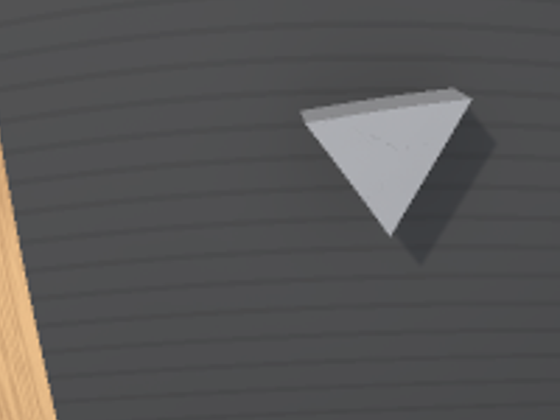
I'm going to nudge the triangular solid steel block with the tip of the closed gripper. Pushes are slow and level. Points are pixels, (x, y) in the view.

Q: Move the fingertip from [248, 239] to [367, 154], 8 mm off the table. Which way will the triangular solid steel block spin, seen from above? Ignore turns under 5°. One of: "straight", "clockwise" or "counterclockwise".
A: straight
